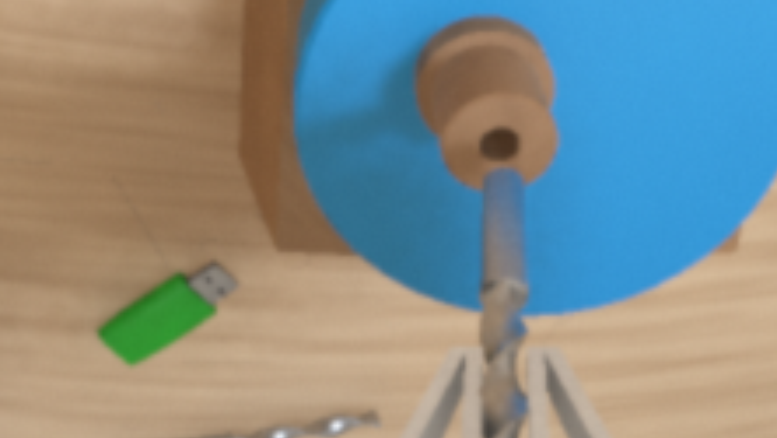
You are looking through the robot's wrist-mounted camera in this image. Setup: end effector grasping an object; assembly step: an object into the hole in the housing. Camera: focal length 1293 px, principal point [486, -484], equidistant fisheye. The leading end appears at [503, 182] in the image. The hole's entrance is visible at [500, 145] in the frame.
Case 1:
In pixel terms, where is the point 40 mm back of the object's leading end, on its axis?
[504, 387]
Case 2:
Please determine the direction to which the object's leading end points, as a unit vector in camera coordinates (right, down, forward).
[0.01, 0.00, 1.00]
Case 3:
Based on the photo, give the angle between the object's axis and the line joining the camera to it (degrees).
30°
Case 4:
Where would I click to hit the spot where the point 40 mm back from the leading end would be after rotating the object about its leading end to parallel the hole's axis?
[559, 393]
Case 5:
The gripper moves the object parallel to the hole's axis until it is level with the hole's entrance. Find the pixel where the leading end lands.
[494, 147]
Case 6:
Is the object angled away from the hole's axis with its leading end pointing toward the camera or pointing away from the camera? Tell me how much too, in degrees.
Away, 3°
